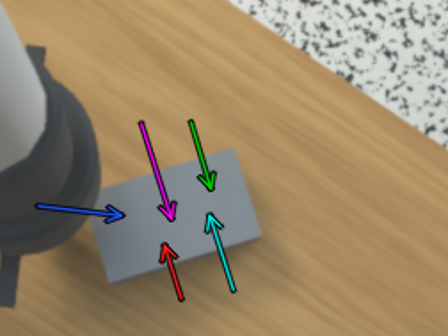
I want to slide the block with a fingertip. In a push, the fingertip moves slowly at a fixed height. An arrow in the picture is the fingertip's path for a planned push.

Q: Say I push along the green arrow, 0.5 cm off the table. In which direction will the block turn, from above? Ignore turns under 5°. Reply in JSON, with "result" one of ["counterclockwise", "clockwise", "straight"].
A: {"result": "clockwise"}
